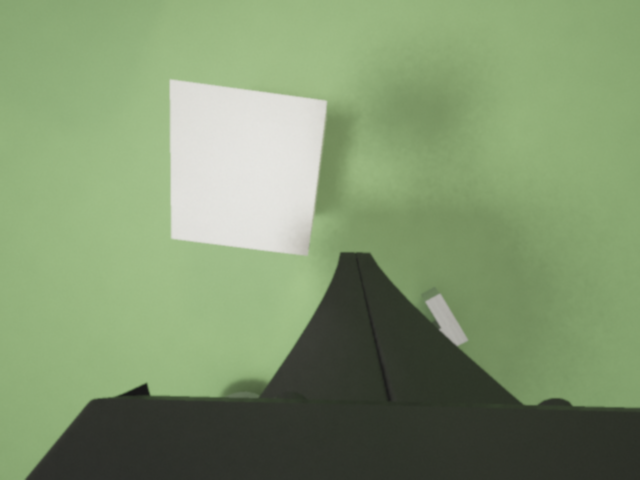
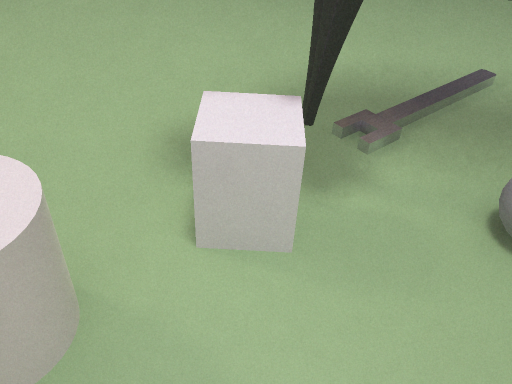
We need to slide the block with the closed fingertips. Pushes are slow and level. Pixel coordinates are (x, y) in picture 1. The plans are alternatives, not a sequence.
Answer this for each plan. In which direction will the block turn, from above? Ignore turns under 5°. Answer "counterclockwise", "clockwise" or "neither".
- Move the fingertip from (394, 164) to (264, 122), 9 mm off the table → counterclockwise
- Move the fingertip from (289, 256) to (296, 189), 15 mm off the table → counterclockwise
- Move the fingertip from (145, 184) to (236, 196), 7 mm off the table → counterclockwise
